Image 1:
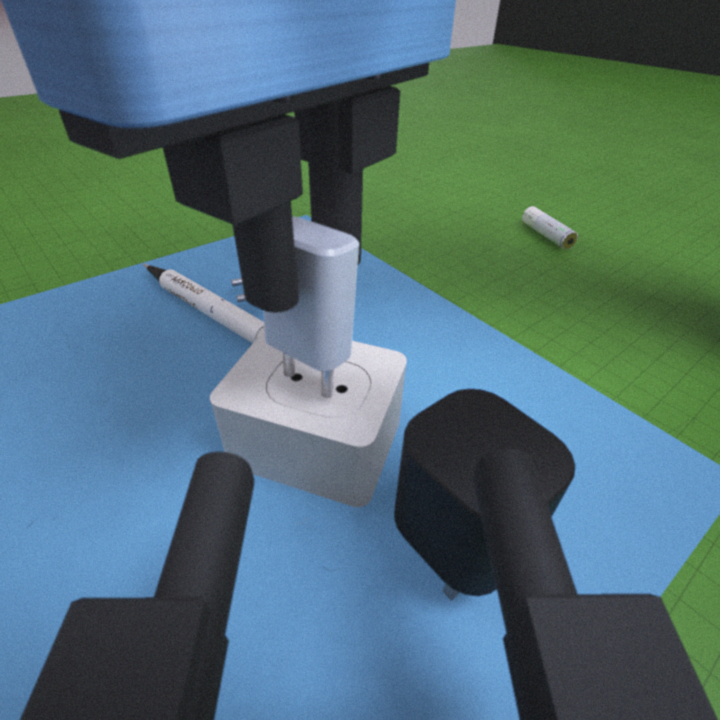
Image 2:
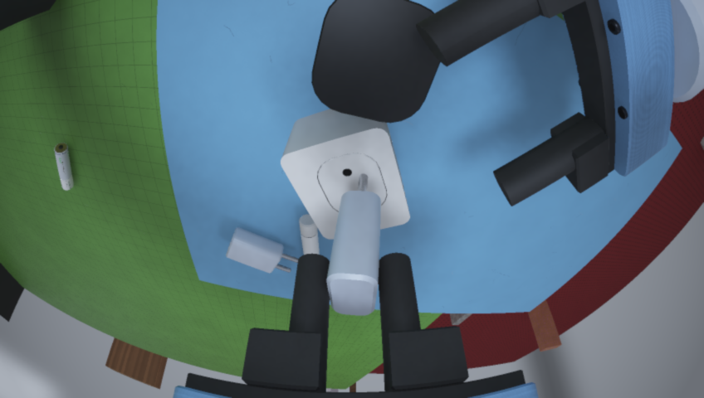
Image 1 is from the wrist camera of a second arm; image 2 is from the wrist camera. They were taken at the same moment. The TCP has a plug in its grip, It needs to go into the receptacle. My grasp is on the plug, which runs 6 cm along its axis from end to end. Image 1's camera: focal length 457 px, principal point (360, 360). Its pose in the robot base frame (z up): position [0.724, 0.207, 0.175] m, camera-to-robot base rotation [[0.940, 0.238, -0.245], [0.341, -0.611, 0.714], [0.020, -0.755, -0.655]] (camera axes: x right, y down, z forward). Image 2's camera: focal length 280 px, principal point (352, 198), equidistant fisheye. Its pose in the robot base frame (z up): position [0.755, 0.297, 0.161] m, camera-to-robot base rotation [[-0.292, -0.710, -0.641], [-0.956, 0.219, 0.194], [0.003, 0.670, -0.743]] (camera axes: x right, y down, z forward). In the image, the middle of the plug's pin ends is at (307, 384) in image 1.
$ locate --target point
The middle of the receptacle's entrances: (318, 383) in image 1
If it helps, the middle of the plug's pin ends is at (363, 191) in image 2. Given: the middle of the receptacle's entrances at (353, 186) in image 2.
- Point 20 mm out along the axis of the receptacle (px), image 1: (316, 343)
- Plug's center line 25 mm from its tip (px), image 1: (307, 329)
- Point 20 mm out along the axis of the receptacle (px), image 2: (353, 214)
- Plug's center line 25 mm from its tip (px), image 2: (359, 228)
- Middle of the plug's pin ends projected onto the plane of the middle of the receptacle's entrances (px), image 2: (363, 188)
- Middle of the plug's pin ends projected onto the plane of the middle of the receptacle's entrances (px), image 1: (308, 389)
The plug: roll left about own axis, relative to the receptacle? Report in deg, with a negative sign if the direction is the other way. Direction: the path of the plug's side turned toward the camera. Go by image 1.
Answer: 17
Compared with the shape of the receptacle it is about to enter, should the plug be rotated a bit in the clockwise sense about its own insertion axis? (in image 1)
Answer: No
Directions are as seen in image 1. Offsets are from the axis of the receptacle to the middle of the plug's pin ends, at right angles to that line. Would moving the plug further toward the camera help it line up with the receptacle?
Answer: No
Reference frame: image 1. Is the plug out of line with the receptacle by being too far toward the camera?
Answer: Yes
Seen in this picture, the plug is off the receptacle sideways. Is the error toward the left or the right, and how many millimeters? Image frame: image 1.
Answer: Toward the left, 4 mm
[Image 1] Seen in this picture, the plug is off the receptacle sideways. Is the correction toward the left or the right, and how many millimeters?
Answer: Toward the right, 4 mm
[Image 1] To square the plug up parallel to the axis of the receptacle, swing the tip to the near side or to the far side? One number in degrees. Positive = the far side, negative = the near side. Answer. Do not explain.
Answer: 5
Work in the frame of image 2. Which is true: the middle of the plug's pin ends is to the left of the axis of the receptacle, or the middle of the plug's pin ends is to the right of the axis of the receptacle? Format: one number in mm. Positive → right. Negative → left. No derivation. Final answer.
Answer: 5
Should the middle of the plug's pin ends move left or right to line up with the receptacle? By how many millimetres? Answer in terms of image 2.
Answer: Left, 5 mm
